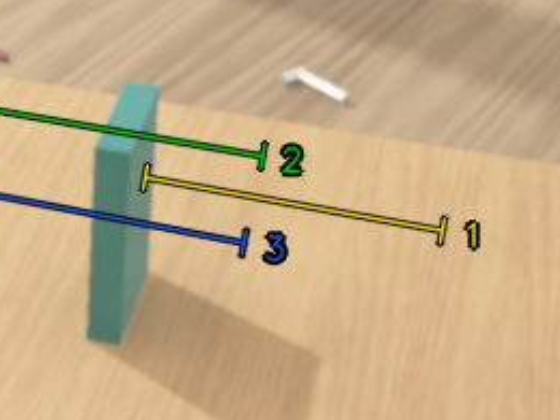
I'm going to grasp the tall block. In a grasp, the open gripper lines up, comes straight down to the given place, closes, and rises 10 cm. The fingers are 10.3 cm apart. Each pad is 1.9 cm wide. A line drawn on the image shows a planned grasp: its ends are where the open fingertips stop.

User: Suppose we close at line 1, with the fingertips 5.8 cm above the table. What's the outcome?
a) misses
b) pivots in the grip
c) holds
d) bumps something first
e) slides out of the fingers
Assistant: d
